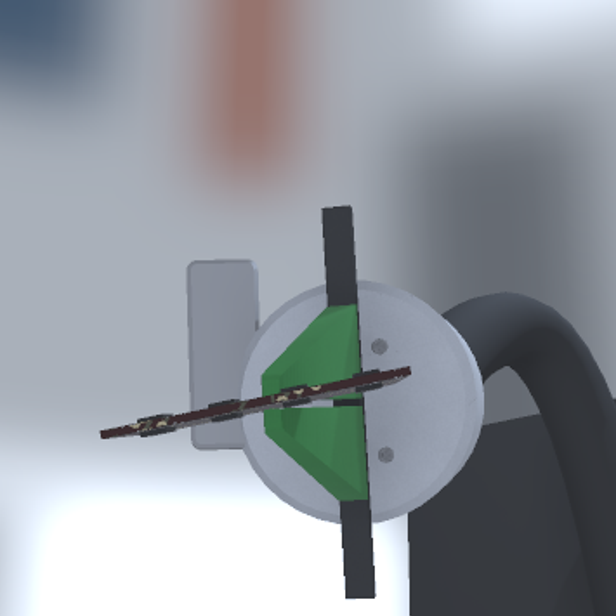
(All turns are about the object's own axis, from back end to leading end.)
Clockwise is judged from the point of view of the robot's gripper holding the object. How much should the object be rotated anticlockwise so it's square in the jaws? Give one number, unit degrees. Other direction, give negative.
8

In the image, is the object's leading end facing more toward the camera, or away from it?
toward

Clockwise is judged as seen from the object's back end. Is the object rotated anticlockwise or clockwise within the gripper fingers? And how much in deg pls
clockwise, 8 degrees
